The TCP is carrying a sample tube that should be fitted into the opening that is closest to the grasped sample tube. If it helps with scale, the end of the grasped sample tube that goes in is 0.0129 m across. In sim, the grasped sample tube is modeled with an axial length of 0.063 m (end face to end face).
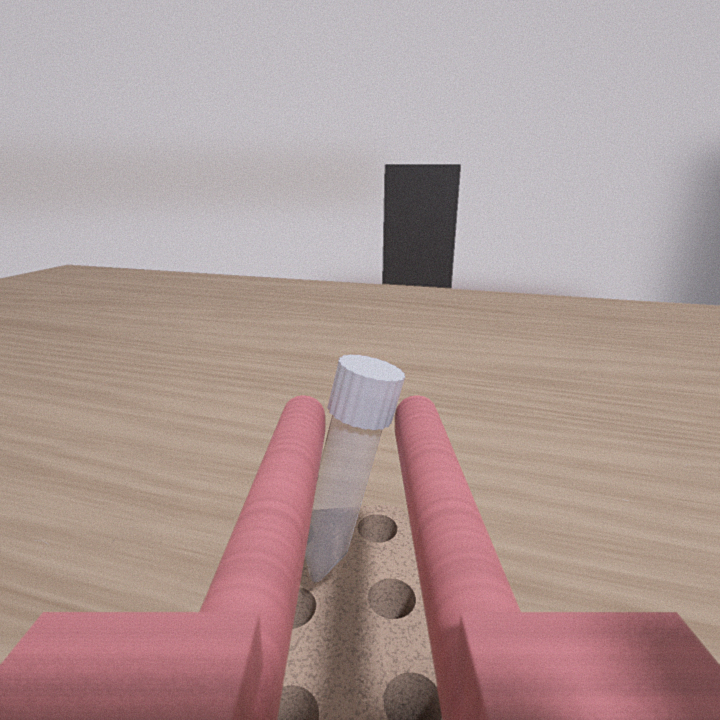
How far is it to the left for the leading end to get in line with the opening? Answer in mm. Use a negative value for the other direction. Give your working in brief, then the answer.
Leading end at (315, 577), opening at (291, 607)
Gap along the axis ≈ 9.9 mm
Pushed straight in, it lands at (316, 603)
Its miss has a component of 25.5 px to the right
Scale that way ≈ 3.6 px/mm
Offset = 25.5 / 3.6 = 7.1 mm
So: 7.1
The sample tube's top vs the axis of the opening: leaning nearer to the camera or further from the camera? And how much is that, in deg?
further, 2°
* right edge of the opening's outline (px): (316, 603)
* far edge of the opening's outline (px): (291, 586)
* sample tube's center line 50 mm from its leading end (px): (359, 415)
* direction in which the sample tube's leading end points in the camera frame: [-0.24, 0.93, 0.29]
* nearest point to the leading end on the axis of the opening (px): (289, 580)
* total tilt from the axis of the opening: 14°
